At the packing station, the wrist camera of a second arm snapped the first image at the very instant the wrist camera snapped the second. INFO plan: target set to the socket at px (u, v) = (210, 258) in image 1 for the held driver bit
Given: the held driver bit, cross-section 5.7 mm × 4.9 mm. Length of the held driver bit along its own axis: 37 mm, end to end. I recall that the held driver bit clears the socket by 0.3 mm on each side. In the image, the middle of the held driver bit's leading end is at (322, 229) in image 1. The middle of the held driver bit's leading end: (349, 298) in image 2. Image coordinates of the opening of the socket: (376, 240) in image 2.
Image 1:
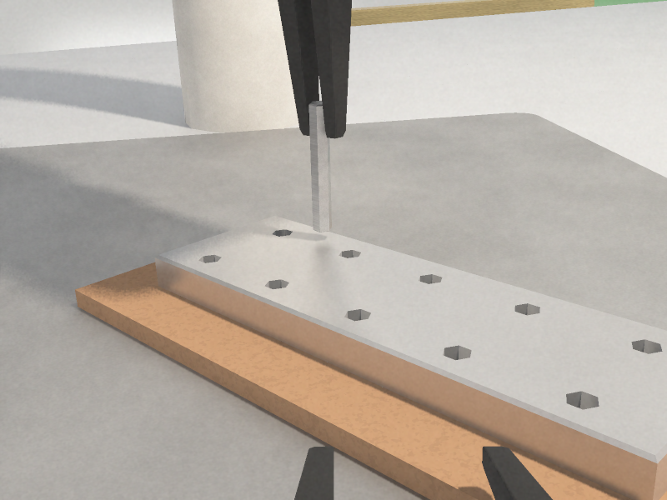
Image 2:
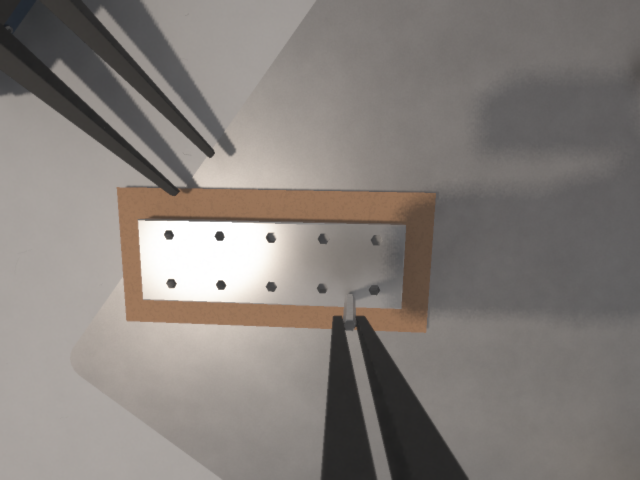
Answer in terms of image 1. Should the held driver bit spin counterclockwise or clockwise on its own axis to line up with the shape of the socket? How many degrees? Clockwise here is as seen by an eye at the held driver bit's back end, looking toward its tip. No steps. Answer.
clockwise, 1°
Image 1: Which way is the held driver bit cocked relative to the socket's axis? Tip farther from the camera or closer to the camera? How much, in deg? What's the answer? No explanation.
farther, 4°
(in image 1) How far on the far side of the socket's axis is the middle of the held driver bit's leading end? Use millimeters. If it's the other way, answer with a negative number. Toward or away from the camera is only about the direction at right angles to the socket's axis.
9.7
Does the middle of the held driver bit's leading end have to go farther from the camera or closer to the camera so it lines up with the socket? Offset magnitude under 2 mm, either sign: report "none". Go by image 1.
closer
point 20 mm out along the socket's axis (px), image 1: (202, 189)
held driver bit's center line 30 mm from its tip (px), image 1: (319, 128)
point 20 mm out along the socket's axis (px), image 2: (382, 246)
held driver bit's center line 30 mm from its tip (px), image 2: (349, 319)
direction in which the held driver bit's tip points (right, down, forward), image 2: [0.10, -0.10, 0.99]
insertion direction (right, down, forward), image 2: [0.05, -0.14, 0.99]
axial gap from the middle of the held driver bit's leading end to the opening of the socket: 2.9 mm
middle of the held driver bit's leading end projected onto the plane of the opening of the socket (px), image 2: (349, 296)
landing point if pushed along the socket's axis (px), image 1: (322, 238)
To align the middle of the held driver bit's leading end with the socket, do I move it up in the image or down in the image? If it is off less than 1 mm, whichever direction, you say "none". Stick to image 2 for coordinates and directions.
up
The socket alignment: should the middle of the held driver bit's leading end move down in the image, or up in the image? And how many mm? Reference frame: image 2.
up, 30.7 mm
